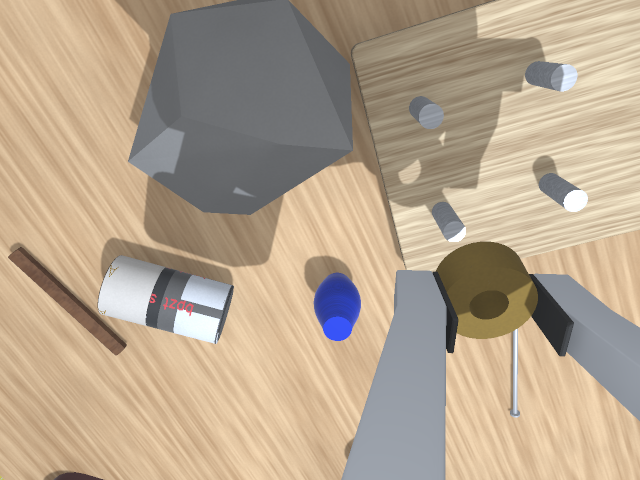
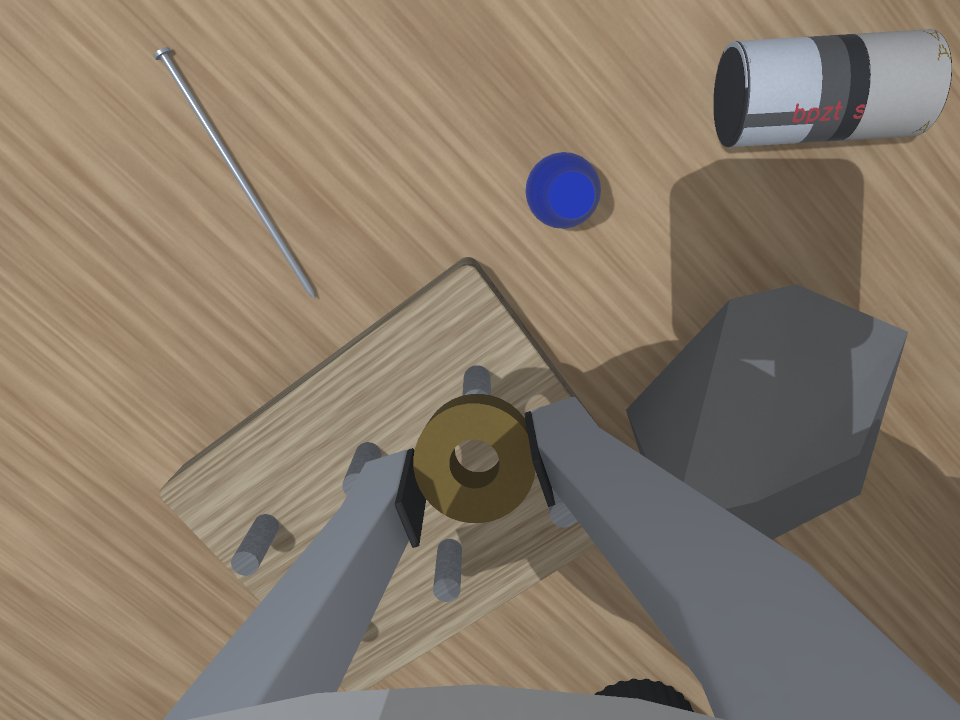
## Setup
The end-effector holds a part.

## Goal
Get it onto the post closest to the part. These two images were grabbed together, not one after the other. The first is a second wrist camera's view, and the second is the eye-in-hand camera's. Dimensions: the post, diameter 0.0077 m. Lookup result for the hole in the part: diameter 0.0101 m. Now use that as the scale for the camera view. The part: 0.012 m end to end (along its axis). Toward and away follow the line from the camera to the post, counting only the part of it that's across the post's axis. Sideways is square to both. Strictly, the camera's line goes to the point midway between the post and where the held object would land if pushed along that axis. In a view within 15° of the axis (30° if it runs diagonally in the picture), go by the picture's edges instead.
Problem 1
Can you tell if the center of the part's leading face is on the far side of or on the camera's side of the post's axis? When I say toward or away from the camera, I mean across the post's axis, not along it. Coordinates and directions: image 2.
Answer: Camera's side
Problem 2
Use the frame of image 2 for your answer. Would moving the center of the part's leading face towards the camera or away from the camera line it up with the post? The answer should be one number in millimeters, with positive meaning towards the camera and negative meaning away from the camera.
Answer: -1.1
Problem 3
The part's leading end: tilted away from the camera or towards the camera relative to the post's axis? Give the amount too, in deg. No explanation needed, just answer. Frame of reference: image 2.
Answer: Away, 10°
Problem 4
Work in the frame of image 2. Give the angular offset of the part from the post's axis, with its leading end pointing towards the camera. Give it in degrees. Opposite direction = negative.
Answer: -10
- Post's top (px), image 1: [454, 231]
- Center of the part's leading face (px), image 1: [477, 277]
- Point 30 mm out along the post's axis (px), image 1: [479, 271]
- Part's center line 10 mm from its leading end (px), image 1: [487, 300]
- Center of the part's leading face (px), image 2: [478, 449]
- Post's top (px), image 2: [476, 403]
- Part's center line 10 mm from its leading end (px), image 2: [474, 461]
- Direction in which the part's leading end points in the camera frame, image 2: [0.06, -0.12, 0.99]
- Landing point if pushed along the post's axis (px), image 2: [478, 399]
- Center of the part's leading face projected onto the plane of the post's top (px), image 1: [452, 234]
